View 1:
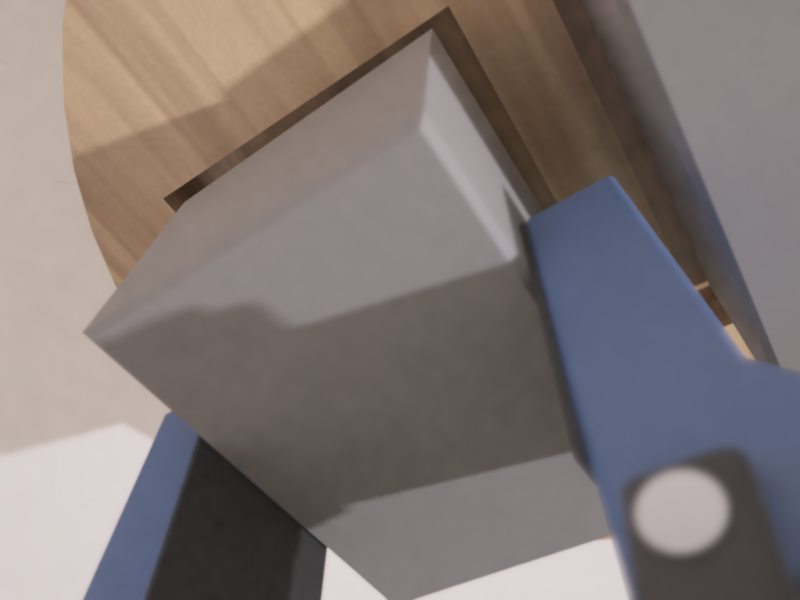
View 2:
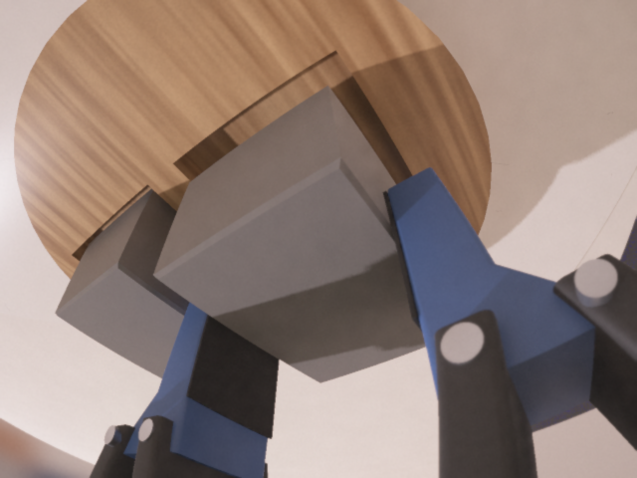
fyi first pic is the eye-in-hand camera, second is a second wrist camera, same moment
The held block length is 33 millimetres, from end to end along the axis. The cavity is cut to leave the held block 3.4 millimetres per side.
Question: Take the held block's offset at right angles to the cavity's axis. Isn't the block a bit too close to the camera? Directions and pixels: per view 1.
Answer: Yes
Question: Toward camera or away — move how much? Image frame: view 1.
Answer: 2.6 mm away from the camera.
